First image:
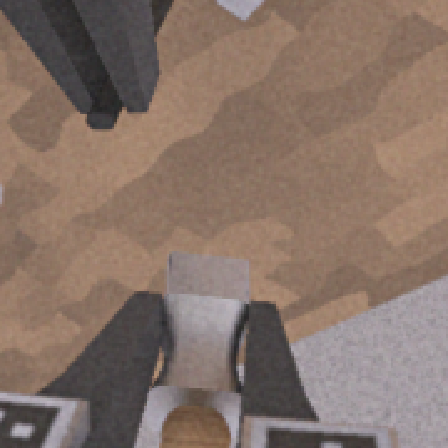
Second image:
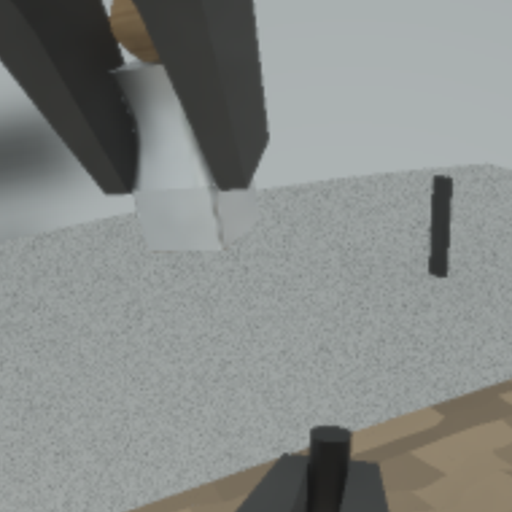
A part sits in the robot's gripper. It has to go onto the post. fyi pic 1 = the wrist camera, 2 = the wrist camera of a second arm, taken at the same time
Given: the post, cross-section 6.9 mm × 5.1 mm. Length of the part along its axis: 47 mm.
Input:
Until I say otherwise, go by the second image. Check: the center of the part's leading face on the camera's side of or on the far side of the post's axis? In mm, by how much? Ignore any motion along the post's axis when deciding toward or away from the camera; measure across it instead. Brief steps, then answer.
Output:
The second image: leading end at [204, 234], post at [331, 433]
The first image: leading end at [206, 279], post at [100, 122]
Let g be the gap along the axis, d the offset away from the second image's camera, and s the offset to the right in the second image
s ≈ -22.0 mm
In the second image it looks 33.2 mm out along the axis: 0.86 g + 0.51 d + 0.05 s = 33.2
In the first image it looks 32.4 mm across the axis (right is positive): 0.71 d - 0.71 s = 32.4
Solving: g = 25.9 mm, d = 23.6 mm
Final answer: far side, 23.6 mm

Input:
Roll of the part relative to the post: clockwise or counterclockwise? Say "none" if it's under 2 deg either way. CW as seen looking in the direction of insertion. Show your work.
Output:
Across its leading end, its midline runs from [166, 235] to [245, 234]
Matched to the post, that would run from [160, 241] to [249, 229]
So it's rolled about 18° clockwise
Final answer: clockwise

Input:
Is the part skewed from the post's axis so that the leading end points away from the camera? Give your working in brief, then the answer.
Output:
If it were straight, the part would be seen about 74° from end-on
It's seen about 70° from end-on
Its back end leans 74 - 70 = 4° towards the camera, so its leading end points away from the camera
Final answer: yes

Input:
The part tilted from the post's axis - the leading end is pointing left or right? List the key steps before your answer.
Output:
Leading end at [204, 234]
20 mm back along its center line: [181, 126]
If it were straight, that would be at [205, 122]
The difference has a component of 23.3 px left
At about 6.04 px/mm, that's 23.3 / 6.04 = 3.9 mm
Its back end leans asin(3.9 / 20) = 11° that way, so its leading end points right
Final answer: right

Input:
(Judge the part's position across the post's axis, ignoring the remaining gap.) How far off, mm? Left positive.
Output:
22.0 mm

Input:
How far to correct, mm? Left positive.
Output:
-22.0 mm
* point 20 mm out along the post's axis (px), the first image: [69, 188]
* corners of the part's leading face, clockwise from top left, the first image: [168, 249], [251, 259], [240, 307], [164, 298]
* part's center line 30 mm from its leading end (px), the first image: [196, 403]
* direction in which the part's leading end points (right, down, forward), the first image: [0.04, -0.76, 0.64]
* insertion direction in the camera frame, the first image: [0.20, -0.83, 0.52]
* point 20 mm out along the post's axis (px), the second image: [339, 319]
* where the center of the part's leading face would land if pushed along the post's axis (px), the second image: [206, 367]
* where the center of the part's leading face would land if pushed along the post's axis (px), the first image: [230, 187]

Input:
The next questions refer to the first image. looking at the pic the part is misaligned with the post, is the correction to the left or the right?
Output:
to the left

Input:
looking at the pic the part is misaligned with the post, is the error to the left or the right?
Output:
to the right
